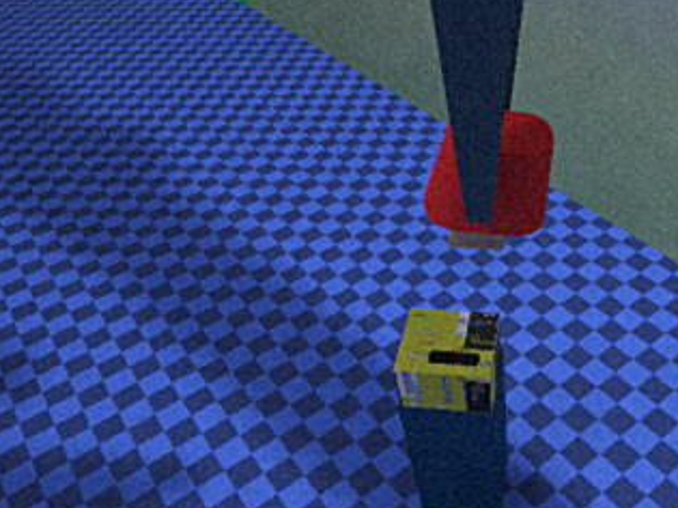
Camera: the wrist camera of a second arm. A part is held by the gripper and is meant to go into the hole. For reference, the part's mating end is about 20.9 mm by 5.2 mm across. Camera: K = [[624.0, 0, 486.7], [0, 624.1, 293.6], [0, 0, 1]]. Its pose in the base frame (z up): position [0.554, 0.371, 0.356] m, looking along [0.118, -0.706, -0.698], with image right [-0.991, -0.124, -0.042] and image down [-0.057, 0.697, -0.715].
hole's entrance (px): (454, 358)
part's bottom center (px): (475, 243)
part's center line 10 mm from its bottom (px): (479, 226)
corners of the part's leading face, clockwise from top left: (449, 236), (501, 240), (501, 250), (449, 246)
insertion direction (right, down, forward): [0.04, 0.71, 0.70]
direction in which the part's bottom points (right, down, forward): [-0.16, 0.57, 0.80]
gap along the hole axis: 67 mm
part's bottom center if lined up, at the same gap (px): (440, 244)
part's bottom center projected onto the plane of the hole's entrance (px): (483, 357)
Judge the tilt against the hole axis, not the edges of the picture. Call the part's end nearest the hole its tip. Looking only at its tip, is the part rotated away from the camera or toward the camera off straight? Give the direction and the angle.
Away from the camera, 11.4°
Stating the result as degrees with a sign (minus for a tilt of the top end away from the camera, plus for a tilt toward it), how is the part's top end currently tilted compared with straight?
+11.4°
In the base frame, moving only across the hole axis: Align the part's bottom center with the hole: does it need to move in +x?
yes
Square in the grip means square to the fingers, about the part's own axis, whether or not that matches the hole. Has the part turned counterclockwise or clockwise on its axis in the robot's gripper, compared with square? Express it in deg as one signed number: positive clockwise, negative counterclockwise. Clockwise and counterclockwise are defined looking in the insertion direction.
-11.1
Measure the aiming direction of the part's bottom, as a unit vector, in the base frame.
[0.22, -0.15, -0.96]
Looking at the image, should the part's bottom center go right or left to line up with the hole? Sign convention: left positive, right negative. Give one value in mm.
14
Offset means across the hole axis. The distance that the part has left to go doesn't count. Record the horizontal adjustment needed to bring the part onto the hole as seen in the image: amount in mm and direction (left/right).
14 mm left
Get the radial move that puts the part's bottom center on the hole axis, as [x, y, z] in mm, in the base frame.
[13.6, 1.4, 0.0]
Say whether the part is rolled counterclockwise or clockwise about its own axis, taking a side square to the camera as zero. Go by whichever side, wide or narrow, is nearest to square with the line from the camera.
counterclockwise
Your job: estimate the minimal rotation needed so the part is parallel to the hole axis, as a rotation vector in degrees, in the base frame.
[9, 13, 0]
